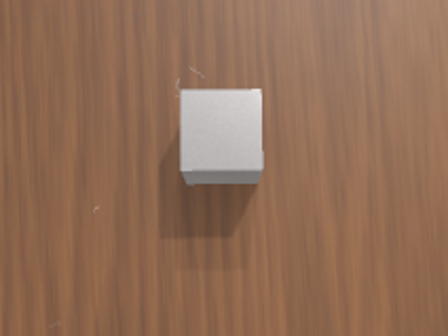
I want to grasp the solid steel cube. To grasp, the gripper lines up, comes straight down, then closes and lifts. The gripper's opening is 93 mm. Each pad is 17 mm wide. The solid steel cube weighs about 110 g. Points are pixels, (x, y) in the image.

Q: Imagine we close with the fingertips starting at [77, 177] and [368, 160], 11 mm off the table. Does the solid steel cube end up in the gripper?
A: Yes
